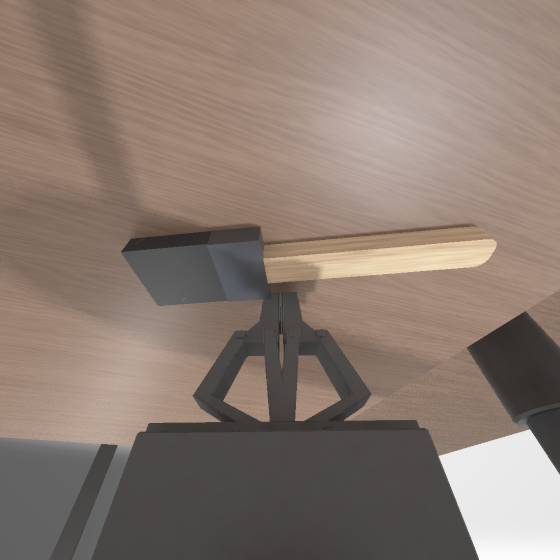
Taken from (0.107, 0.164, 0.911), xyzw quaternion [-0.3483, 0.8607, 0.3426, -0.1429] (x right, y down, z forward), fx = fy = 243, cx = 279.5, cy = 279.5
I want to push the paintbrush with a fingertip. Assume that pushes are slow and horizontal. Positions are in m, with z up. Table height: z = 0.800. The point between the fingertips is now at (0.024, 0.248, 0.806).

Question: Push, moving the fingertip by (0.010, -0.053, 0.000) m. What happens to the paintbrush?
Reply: It slides, and turns counterclockwise by about 10° (seen from above).

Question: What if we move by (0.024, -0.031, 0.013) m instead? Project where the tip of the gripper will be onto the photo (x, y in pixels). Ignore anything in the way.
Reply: (290, 267)
